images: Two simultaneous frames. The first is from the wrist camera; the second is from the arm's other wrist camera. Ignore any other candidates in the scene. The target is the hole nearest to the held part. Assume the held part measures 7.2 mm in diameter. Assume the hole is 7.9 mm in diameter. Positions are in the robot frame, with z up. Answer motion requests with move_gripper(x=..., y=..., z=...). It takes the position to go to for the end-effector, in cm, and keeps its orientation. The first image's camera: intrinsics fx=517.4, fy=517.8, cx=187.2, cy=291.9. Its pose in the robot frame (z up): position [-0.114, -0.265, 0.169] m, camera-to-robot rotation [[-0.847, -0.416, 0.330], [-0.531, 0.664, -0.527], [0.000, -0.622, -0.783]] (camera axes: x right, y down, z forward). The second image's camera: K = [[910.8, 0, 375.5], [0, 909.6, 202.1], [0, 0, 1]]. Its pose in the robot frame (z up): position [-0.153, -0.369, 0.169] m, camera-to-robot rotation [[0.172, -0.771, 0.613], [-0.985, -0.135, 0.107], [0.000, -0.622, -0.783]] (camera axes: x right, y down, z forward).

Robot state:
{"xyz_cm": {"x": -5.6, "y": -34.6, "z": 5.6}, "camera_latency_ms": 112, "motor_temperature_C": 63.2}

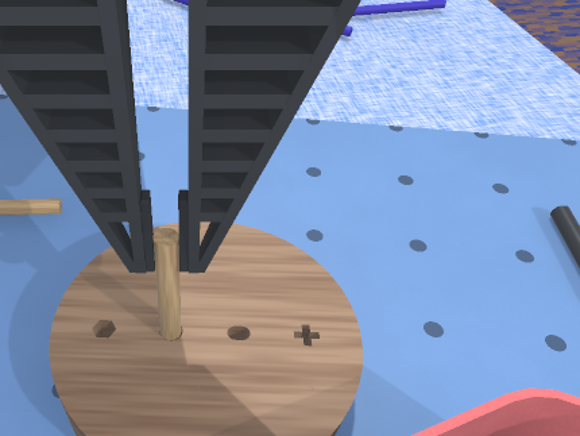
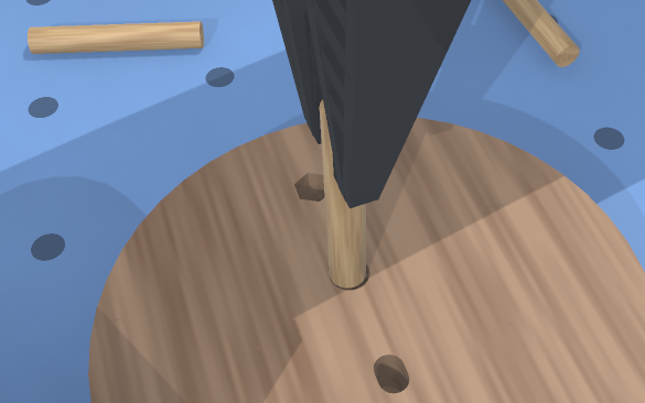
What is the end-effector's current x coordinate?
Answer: -5.6 cm
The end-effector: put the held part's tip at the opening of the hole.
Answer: move_gripper(x=-5.6, y=-34.6, z=5.6)
